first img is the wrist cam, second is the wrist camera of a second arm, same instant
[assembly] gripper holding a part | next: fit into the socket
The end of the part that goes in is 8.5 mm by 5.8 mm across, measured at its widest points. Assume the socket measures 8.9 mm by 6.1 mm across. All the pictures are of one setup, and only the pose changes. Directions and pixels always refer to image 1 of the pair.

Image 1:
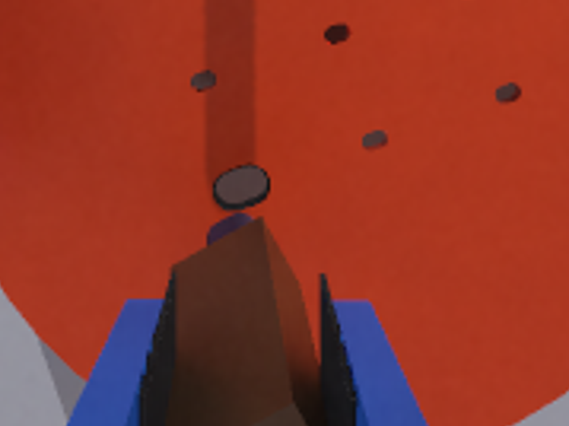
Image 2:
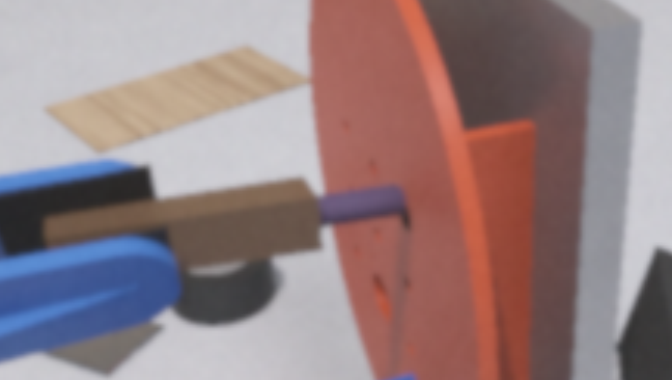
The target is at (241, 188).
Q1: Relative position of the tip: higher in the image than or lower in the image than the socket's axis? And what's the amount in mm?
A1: lower, 6.9 mm
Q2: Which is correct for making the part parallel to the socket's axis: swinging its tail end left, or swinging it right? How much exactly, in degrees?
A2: left, 2°

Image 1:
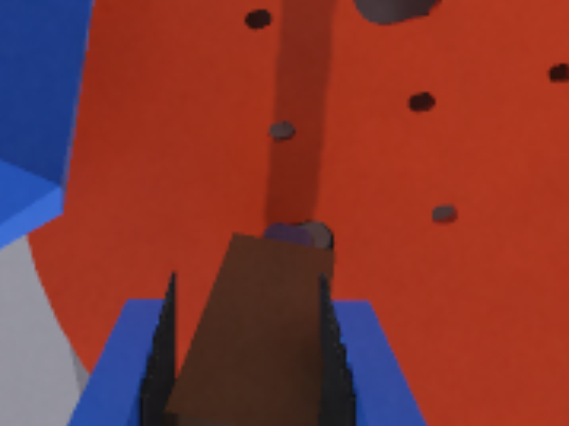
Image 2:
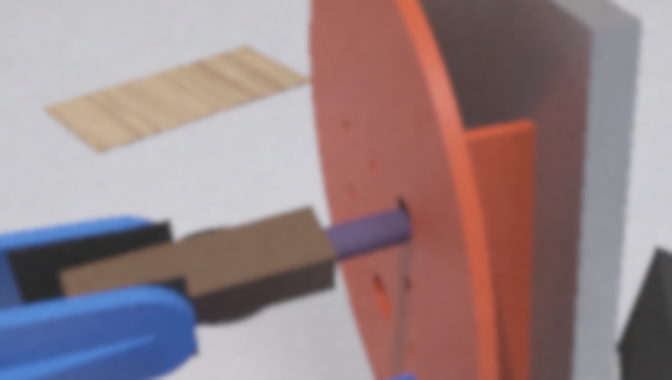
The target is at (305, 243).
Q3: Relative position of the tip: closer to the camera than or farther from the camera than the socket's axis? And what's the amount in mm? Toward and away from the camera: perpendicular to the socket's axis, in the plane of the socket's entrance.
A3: closer, 1.2 mm
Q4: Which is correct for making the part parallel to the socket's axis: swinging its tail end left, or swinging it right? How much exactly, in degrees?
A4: right, 6°
